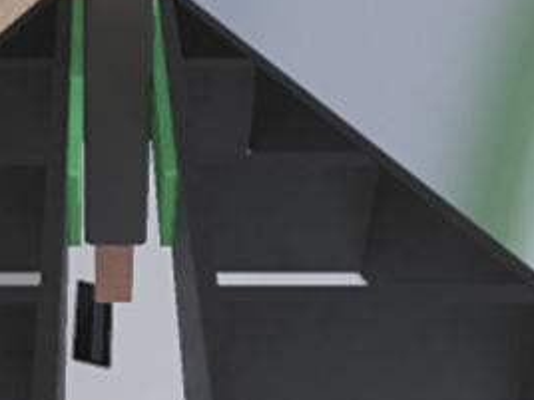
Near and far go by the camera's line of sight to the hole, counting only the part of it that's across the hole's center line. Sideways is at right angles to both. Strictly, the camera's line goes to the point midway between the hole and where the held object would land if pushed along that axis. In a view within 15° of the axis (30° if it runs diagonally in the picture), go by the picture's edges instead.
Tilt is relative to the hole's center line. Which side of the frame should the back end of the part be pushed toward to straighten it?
Right

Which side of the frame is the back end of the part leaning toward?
Left

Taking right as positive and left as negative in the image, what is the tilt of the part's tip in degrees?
17.1°

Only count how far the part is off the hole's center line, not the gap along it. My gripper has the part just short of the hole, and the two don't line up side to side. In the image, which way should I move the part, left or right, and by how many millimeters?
Right, 1 mm
